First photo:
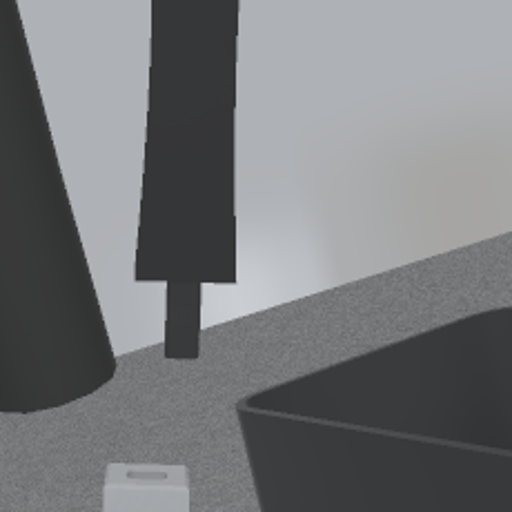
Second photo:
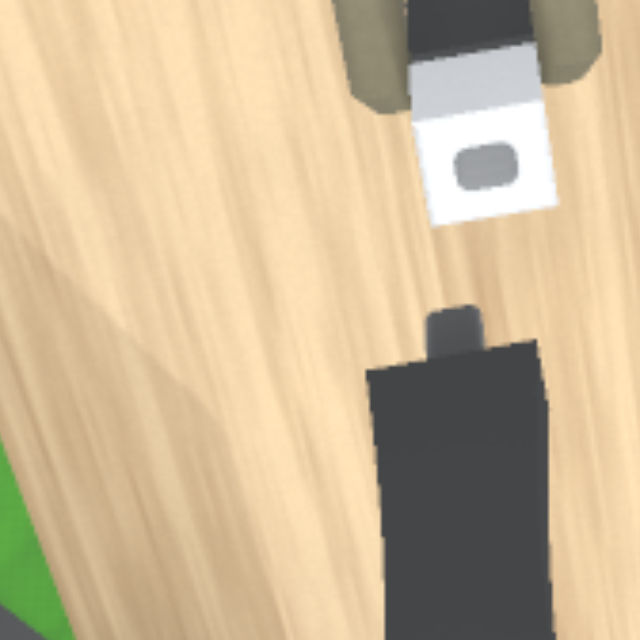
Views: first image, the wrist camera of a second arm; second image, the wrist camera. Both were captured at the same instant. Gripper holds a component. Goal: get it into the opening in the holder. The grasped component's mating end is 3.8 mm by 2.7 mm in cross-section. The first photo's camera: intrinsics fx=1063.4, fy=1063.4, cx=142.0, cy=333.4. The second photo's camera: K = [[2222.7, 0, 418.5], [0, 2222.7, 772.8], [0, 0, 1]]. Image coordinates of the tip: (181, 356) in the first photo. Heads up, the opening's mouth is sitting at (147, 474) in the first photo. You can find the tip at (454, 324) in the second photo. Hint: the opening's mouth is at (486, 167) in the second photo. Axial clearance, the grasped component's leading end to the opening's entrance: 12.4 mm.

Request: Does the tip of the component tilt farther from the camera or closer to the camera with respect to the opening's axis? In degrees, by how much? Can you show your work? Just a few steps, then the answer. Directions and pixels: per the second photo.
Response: If it were straight, the component would be seen about 30° from end-on
It's seen about 28° from end-on
Its tail end leans 30 - 28 = 2° closer to the camera, so its tip points farther from the camera
Answer: farther, 2°

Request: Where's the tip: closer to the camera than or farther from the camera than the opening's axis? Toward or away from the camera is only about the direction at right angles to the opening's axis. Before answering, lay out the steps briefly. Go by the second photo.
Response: The second photo: tip at (454, 324), opening at (486, 167)
The first photo: tip at (181, 356), opening at (147, 474)
Let g be the gap along the axis, d the offset away from the second photo's camera, and s the offset to the right in the second photo
s ≈ -3.1 mm
In the second photo it looks 9.9 mm out along the axis: 0.44 g + 0.9 d + 0.02 s = 9.9
In the first photo it looks 13.3 mm out along the axis: 0.95 g + 0.31 d + 0.03 s = 13.3
Solving: g = 12.5 mm, d = 5.0 mm
Answer: farther
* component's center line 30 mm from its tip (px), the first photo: (191, 82)
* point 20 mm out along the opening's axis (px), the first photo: (152, 295)
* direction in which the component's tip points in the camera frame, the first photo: [-0.03, 0.97, 0.23]
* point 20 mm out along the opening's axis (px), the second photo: (500, 311)
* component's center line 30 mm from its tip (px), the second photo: (467, 573)
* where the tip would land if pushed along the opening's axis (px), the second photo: (448, 236)
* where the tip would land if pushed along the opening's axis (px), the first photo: (177, 462)
